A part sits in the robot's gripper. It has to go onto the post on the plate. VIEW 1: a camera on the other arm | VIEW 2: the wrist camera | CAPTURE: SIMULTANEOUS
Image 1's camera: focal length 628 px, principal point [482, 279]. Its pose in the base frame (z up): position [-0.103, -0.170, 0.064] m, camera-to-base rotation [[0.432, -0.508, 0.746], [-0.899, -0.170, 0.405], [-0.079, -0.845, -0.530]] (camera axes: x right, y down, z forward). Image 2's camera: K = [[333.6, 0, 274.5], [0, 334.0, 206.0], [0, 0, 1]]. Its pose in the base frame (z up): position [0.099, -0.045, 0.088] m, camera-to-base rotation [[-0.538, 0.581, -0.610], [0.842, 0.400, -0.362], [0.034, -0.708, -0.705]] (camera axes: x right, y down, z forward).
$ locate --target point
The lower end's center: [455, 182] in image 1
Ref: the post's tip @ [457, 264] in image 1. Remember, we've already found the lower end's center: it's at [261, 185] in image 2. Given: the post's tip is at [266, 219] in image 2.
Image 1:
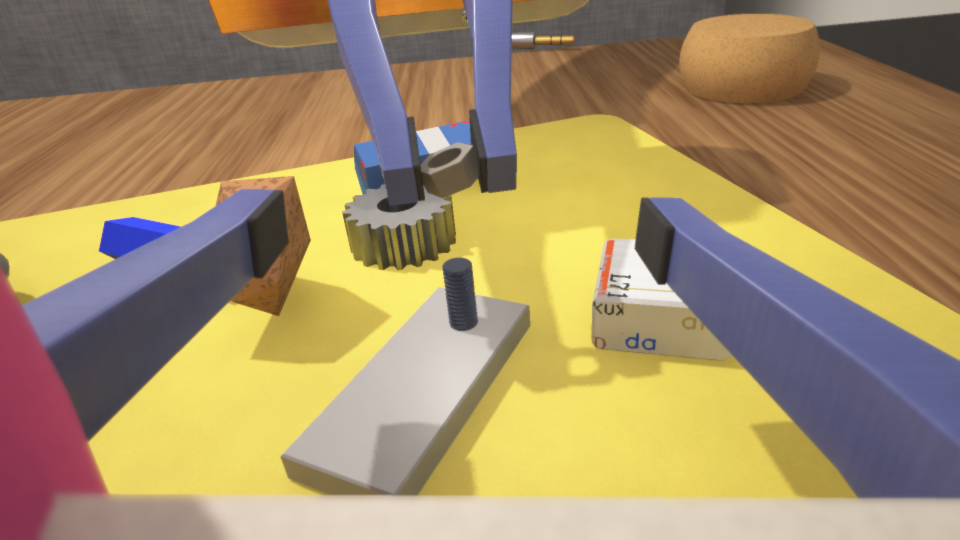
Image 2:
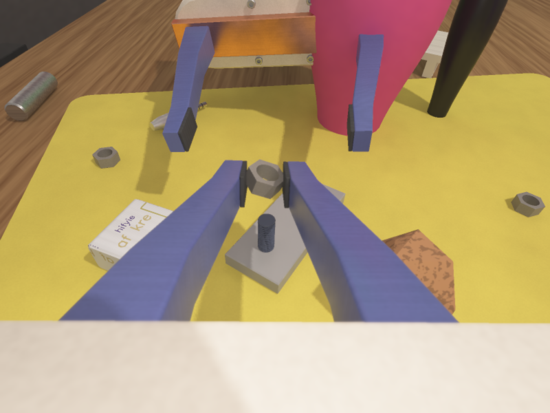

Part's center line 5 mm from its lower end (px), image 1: [447, 164]
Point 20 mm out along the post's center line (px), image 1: [448, 193]
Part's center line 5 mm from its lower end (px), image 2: [266, 176]
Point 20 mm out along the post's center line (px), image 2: [267, 184]
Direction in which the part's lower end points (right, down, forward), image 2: [-0.34, 0.66, 0.67]
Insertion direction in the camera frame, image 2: [-0.03, 0.71, 0.71]
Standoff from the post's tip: 22 mm
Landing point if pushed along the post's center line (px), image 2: [261, 223]
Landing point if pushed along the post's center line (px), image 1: [464, 259]
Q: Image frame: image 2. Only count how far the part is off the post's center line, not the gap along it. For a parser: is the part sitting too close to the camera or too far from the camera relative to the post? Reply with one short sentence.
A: It is too close to the camera.
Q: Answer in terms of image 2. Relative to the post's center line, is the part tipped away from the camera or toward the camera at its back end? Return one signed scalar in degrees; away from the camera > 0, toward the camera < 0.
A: -1
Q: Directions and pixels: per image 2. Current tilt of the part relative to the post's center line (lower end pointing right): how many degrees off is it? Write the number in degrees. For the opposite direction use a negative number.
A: -18
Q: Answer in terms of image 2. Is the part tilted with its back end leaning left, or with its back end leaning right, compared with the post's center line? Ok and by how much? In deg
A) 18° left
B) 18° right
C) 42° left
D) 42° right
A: B
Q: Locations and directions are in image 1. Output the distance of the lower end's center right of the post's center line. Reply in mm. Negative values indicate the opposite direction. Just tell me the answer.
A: 2
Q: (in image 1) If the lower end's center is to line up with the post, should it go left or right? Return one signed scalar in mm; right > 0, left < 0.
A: -2
